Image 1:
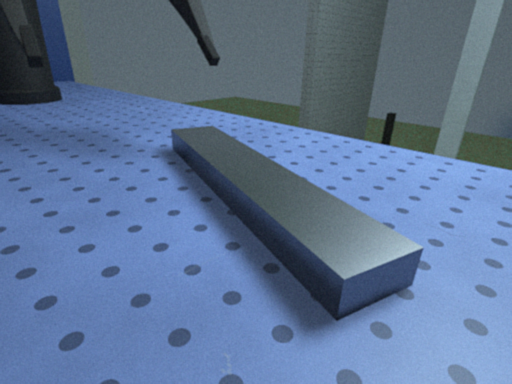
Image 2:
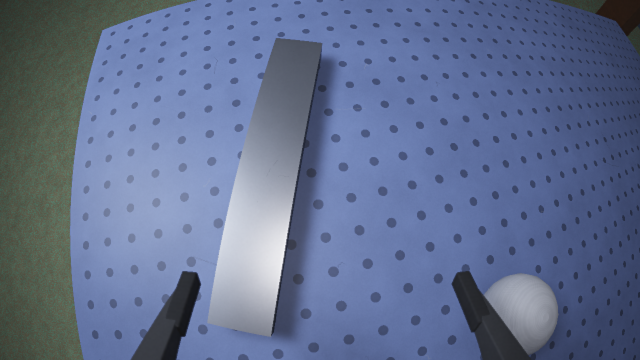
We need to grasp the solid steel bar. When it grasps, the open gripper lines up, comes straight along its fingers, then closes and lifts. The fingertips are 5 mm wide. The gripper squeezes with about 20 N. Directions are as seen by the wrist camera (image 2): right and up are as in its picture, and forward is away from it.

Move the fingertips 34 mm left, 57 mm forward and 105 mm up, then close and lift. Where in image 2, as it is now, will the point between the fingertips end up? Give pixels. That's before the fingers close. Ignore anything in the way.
[269, 71]

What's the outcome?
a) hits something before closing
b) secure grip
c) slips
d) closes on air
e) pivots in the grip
d

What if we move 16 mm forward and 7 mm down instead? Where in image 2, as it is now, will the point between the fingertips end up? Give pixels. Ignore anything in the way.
[329, 287]
